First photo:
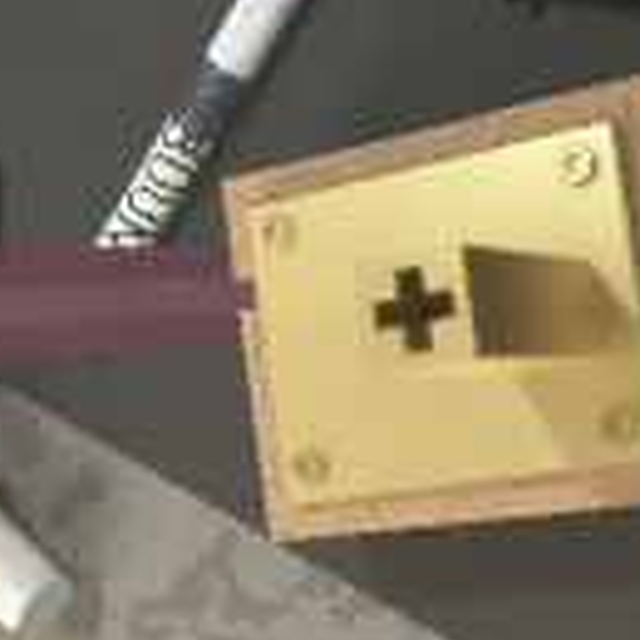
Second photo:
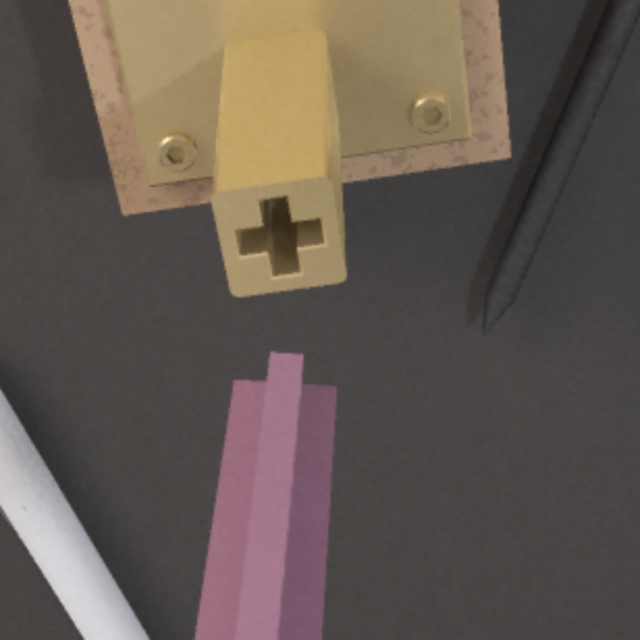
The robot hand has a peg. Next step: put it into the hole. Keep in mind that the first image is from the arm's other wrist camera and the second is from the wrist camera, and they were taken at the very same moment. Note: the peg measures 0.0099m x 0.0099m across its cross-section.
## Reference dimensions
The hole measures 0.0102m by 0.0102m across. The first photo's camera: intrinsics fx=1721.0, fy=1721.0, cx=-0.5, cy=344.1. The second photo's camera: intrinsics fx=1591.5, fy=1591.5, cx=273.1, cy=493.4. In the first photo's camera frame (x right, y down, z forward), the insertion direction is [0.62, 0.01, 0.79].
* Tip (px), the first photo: [216, 293]
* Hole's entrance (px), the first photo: [412, 309]
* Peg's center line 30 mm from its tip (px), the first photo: [45, 301]
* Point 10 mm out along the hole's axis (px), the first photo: [375, 307]
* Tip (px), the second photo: [285, 392]
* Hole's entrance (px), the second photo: [279, 238]
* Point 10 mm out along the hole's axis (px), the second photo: [279, 280]
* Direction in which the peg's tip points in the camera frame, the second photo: [0.07, -0.61, 0.79]
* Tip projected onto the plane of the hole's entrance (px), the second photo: [287, 207]
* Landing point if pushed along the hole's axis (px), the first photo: [381, 302]

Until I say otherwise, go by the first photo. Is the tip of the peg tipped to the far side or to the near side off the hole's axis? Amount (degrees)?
Far side, 1°

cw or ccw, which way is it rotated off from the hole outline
cw

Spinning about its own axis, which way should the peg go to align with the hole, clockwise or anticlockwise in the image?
It should go anticlockwise.

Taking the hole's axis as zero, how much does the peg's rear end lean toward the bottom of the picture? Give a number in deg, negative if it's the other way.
+3

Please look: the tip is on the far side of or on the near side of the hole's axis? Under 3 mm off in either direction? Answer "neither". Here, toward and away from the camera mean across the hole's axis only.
Far side

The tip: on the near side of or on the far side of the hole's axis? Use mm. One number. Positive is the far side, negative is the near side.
+4.1
